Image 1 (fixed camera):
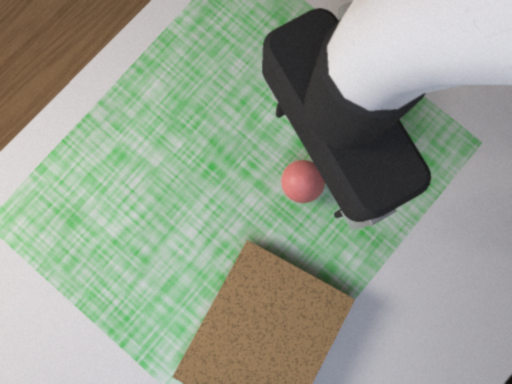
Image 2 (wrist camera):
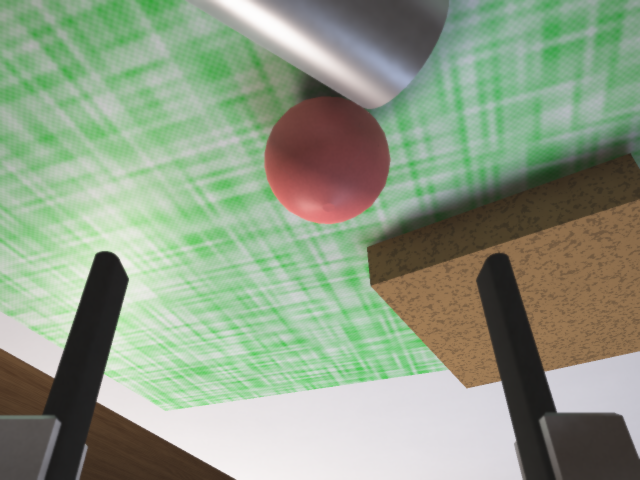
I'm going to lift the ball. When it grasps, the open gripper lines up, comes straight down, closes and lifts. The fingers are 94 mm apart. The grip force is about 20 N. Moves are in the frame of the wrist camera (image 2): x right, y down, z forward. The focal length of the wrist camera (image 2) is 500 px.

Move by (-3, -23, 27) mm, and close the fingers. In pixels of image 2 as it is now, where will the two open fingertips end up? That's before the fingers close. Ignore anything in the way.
(146, 190) and (443, 192)

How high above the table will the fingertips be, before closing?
35 mm

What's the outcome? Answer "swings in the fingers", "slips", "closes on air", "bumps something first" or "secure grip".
slips
